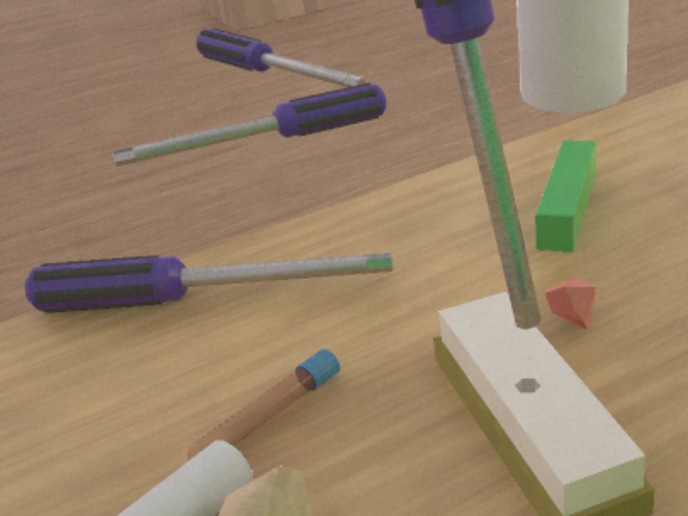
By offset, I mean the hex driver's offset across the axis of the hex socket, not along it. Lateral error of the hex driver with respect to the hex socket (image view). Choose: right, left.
Right
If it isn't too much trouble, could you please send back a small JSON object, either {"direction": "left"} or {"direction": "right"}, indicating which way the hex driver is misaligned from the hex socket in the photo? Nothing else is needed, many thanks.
{"direction": "right"}
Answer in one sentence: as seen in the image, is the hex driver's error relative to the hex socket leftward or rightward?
Its error is rightward.
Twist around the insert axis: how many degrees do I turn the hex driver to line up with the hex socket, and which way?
17°, clockwise
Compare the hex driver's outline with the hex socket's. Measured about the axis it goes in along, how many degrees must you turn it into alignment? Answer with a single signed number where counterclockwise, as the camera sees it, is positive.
-17 degrees
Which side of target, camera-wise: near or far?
Near.
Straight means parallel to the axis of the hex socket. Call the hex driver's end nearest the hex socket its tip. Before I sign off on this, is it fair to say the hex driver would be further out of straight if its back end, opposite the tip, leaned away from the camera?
Yes
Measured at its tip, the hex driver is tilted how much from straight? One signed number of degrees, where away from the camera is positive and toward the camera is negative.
-10°
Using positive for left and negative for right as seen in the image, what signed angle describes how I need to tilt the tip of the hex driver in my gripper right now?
10°
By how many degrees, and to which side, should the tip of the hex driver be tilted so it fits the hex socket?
10° to the left
